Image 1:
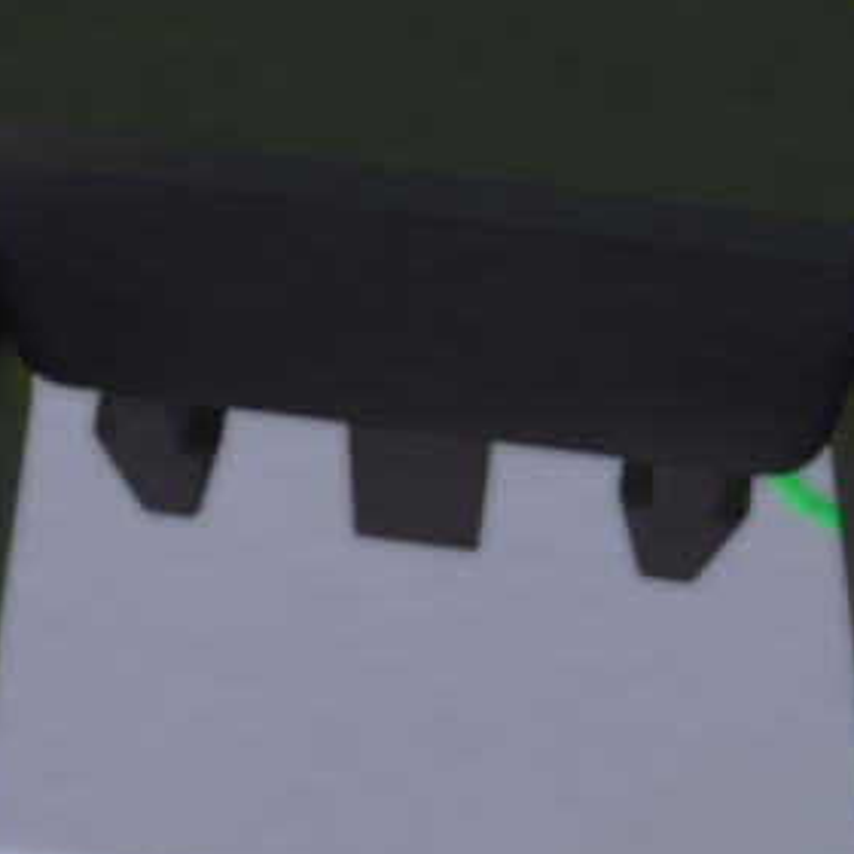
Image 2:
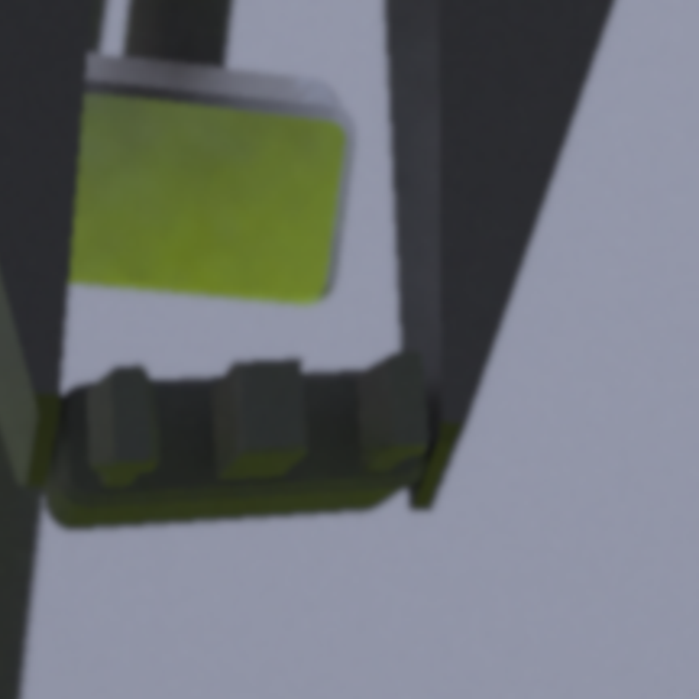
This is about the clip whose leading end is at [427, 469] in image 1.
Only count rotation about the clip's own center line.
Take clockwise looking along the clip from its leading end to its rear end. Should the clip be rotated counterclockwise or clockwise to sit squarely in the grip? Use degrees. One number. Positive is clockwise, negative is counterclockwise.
+7
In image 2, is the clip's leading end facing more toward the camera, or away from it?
Toward
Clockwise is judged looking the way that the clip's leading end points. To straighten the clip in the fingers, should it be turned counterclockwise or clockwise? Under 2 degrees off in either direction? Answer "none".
Counterclockwise
